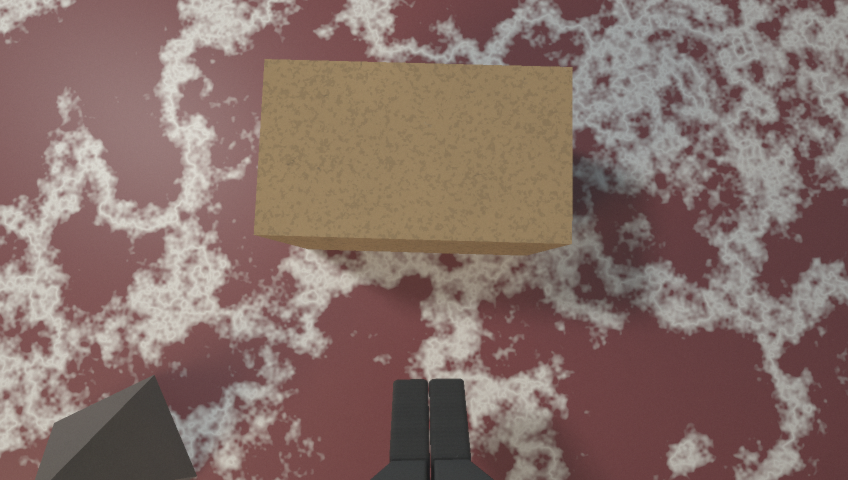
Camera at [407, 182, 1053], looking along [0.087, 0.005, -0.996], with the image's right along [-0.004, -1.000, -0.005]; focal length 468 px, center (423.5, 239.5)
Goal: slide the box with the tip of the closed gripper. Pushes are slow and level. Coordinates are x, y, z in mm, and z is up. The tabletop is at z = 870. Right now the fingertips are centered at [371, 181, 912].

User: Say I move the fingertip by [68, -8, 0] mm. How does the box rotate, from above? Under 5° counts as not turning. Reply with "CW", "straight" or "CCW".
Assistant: CCW
